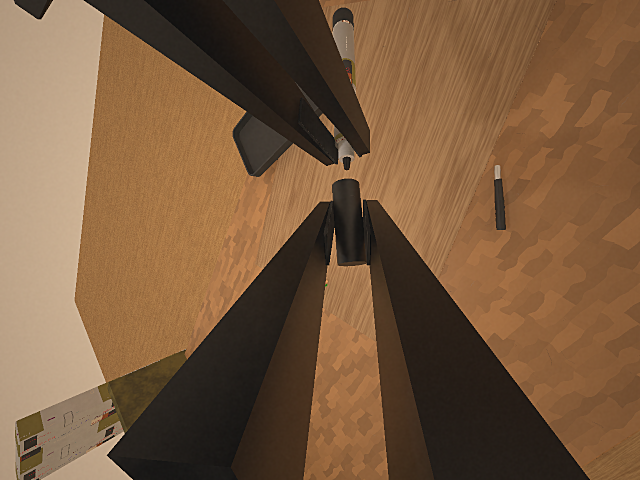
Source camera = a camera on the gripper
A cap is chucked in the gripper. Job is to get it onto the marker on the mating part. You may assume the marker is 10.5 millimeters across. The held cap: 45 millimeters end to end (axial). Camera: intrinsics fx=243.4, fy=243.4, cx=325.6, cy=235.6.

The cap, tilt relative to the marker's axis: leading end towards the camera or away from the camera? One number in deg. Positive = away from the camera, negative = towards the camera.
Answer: +1
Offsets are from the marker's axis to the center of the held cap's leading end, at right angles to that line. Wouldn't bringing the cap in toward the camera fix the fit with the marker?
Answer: No
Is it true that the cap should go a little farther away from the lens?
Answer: Yes
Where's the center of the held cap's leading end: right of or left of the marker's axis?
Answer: Left
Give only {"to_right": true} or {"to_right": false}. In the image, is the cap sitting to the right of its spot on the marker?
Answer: {"to_right": false}
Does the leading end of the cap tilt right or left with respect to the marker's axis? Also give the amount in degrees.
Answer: Left, 3°
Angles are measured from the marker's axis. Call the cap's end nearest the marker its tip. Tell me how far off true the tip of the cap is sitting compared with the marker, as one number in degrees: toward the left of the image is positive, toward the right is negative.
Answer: 3°
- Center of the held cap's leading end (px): (345, 184)
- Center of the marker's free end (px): (346, 169)
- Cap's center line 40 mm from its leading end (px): (351, 253)
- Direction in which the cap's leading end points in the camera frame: [-0.06, -0.96, 0.26]
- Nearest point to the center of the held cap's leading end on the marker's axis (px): (347, 187)
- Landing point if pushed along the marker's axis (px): (344, 166)
